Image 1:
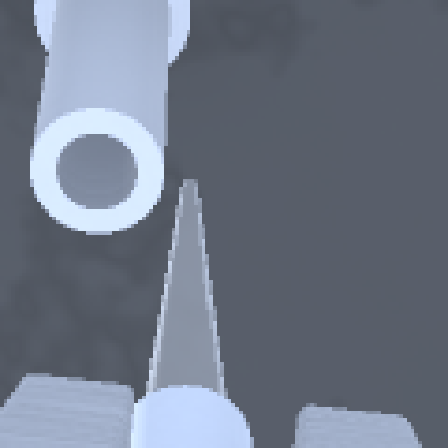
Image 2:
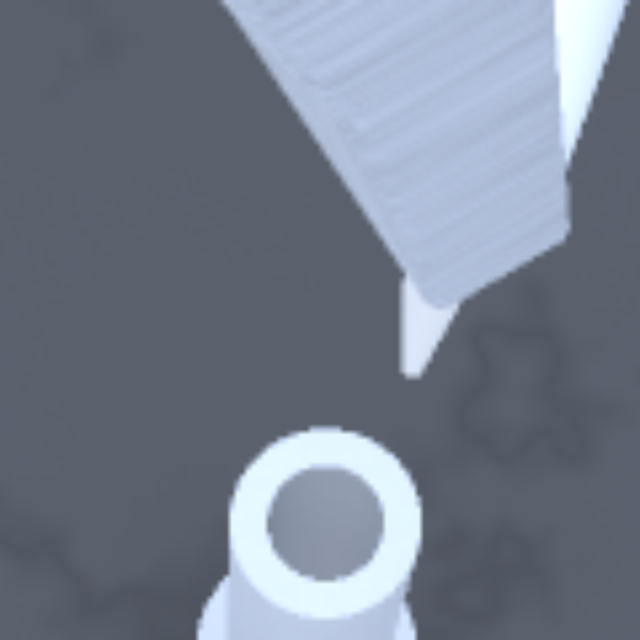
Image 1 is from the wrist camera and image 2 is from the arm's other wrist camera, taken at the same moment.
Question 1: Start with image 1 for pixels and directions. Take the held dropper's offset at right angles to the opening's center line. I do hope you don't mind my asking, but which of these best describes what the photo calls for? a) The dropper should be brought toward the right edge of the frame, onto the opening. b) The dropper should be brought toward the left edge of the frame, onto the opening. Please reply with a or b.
b

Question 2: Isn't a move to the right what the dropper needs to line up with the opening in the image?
No

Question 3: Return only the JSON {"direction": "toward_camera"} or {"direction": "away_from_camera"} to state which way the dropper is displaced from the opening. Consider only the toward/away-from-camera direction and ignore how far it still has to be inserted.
{"direction": "toward_camera"}

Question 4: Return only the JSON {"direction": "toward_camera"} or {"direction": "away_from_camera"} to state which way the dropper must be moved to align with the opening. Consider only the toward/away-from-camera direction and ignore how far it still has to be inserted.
{"direction": "away_from_camera"}

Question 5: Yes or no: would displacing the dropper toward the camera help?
No
